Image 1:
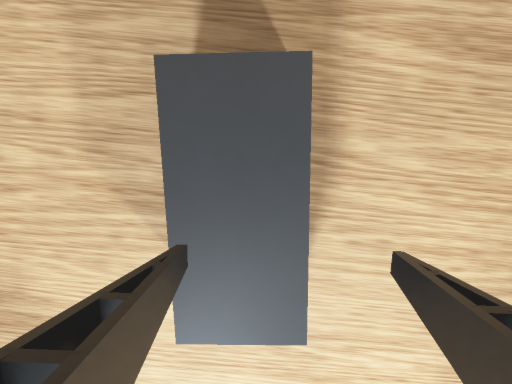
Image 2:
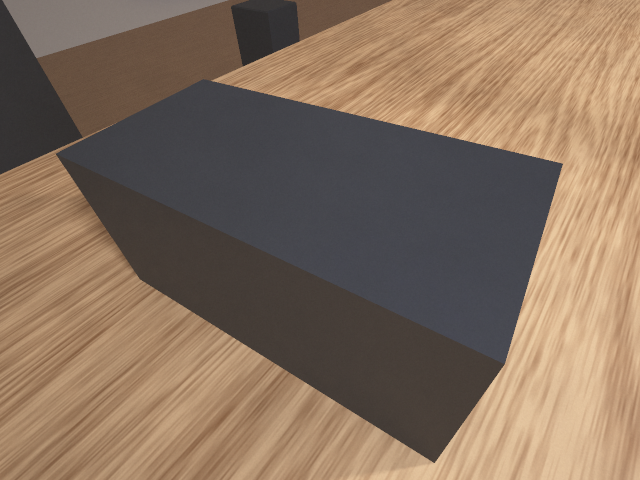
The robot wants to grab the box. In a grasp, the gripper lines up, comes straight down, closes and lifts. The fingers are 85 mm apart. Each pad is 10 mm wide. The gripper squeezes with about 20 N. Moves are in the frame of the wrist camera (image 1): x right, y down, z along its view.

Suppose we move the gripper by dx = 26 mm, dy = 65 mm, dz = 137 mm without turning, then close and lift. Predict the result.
A finger hits the box on the way in.

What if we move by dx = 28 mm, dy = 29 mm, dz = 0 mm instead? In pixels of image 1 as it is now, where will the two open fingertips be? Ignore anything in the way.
(253, 324) and (458, 332)

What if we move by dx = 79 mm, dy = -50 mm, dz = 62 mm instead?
(337, 154) and (478, 157)

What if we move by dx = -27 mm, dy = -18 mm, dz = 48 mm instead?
(158, 207) and (307, 211)

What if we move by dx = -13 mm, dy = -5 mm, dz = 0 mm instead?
(157, 244) and (360, 250)

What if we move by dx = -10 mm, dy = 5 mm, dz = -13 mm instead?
(154, 274) and (380, 282)

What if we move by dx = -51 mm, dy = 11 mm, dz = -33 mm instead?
(6, 310) and (272, 320)

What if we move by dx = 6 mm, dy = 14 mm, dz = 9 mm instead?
(204, 282) and (395, 288)

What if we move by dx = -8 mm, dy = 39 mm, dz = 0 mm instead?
(167, 347) and (371, 355)
